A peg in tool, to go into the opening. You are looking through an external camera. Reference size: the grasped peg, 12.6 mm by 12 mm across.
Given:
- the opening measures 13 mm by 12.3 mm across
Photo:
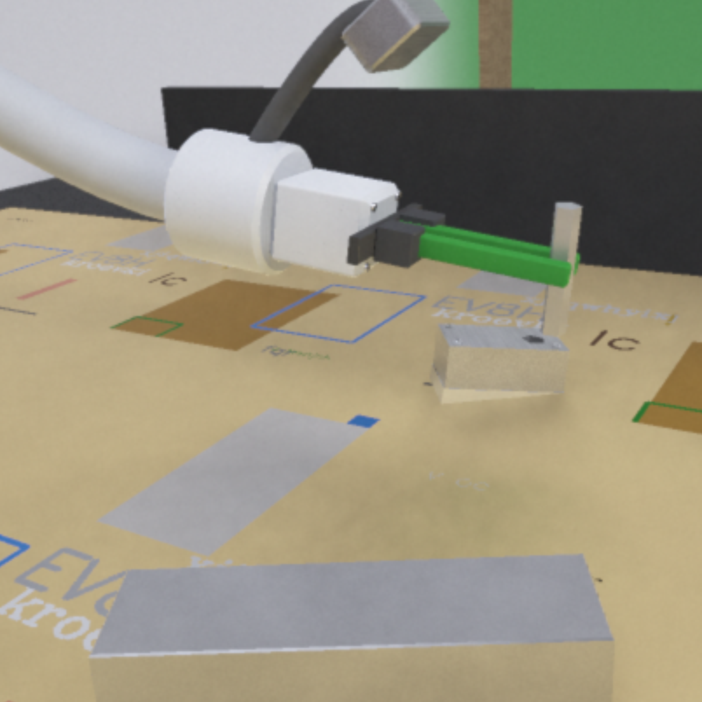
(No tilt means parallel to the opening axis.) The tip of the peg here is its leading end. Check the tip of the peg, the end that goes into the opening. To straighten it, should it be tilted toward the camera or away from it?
Toward the camera
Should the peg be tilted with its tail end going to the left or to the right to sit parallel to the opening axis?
right
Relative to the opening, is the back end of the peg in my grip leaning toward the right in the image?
No
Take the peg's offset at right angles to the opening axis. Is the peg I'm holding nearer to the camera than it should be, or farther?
It's nearer than it should be.
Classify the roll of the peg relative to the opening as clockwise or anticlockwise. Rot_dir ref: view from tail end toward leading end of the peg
clockwise
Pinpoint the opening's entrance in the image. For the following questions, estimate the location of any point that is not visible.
(533, 339)
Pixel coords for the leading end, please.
(552, 332)
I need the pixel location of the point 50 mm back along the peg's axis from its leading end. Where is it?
(564, 237)
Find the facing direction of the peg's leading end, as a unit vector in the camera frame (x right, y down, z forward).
[-0.03, 0.91, 0.40]
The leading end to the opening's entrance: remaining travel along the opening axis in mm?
16 mm
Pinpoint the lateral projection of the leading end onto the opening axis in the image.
(537, 312)
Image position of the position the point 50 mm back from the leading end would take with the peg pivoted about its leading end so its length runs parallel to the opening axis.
(567, 235)
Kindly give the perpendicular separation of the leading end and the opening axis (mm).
32 mm
